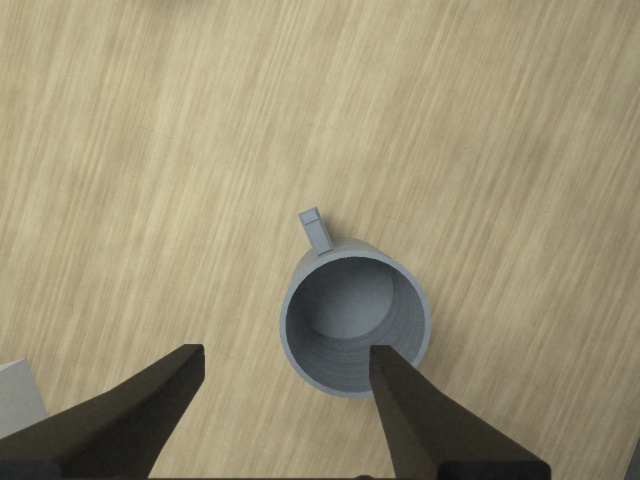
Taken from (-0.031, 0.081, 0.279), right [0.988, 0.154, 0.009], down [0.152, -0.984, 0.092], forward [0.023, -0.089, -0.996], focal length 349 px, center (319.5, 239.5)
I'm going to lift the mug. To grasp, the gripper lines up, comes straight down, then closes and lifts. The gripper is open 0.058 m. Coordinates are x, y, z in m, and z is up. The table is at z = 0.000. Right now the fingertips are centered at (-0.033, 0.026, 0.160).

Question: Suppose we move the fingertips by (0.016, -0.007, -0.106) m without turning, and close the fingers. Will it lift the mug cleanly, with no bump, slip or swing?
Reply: Yes.

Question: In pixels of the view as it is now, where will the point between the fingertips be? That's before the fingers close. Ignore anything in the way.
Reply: (322, 305)
